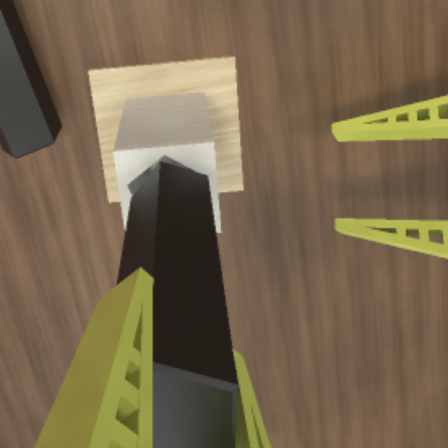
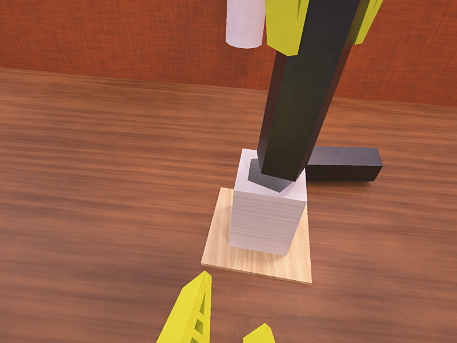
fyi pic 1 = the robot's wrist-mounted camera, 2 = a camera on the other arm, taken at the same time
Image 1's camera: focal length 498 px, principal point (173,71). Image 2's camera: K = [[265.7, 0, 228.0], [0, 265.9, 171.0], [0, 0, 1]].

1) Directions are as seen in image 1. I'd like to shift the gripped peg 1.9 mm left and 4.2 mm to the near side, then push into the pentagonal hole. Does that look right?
Not yet. That move goes the wrong way. Twist the gripped peg 12.2 deg clockwise, as seen from its back end. Move the gripped peg 1.9 mm left and 4.2 mm to the far side. Then push it straight in.
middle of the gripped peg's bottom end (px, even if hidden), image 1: (173,196)
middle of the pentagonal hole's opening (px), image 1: (168,193)
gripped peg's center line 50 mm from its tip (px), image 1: (173,280)
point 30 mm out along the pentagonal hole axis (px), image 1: (168,237)
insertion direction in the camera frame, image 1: [-0.01, -0.30, 0.95]
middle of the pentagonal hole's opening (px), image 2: (271,172)
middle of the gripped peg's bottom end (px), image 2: (280,164)
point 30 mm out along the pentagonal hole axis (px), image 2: (279,133)
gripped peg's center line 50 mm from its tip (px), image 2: (302,86)
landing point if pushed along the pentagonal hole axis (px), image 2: (277,175)
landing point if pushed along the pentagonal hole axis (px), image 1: (173,184)
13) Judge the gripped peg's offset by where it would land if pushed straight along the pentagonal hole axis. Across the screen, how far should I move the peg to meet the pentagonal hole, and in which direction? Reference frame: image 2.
4.2 mm to the left
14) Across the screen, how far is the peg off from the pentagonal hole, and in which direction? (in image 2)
4.2 mm to the right
